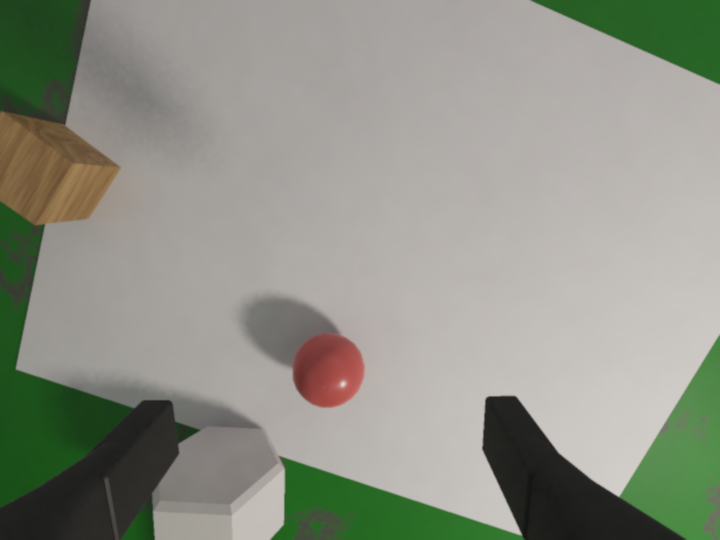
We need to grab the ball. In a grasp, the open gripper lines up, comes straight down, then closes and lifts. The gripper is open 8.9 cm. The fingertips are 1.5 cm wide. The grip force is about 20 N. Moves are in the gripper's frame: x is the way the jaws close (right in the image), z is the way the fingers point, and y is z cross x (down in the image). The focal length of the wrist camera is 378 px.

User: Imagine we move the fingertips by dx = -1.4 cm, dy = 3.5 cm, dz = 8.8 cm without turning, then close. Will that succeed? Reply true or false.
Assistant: true

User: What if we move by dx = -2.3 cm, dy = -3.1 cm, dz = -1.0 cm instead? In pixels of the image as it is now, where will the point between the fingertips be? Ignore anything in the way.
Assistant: [228, 340]

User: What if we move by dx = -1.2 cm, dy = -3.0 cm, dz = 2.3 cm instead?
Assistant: [297, 304]

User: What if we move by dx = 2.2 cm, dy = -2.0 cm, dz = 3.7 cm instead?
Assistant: [395, 315]

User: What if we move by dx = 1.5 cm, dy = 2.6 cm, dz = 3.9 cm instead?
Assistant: [376, 423]
